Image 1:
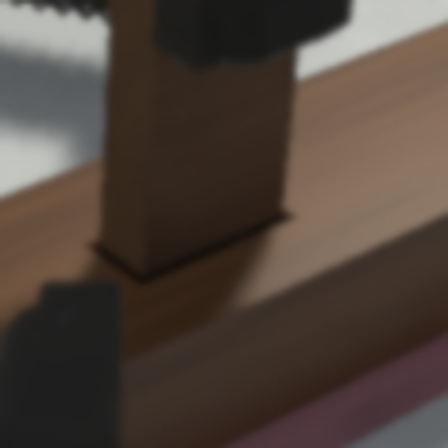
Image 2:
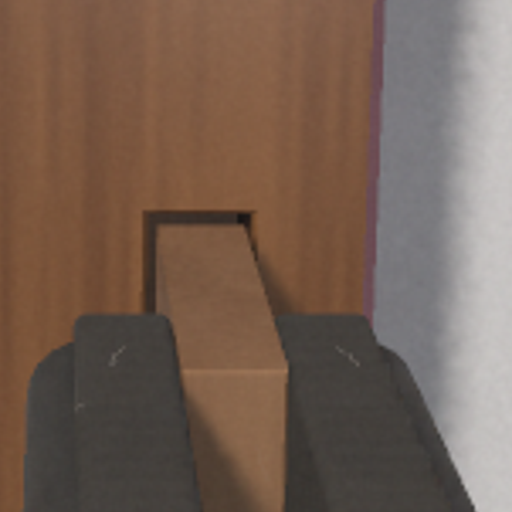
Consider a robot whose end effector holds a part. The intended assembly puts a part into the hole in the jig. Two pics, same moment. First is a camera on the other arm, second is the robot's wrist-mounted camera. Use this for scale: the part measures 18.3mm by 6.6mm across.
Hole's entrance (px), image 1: [192, 230]
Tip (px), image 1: [192, 229]
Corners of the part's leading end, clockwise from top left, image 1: [98, 244], [238, 185], [283, 214], [142, 276]
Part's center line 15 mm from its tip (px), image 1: [201, 96]
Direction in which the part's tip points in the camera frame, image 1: [-0.05, 0.81, 0.58]
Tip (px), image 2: [198, 339]
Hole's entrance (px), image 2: [198, 339]
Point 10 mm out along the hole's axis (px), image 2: [205, 377]
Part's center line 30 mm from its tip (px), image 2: [224, 468]
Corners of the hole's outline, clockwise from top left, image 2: [147, 215], [253, 215], [247, 459], [144, 459]
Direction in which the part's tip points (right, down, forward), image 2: [0.00, -0.28, 0.96]
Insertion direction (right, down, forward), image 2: [0.00, -0.28, 0.96]
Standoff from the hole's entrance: 0.2 mm
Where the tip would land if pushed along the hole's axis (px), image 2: [198, 339]
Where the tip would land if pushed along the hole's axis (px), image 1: [192, 230]
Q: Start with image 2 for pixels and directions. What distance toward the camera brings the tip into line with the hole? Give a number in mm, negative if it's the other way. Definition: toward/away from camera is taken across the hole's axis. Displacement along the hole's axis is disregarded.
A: 0.0
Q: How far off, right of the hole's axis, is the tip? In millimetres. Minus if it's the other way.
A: 0.0
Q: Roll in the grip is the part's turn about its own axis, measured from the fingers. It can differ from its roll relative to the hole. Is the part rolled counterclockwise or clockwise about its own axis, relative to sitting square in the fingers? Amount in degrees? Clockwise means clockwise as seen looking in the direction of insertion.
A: 0.0 degrees
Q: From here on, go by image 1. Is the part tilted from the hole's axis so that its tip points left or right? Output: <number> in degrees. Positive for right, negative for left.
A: 0.0
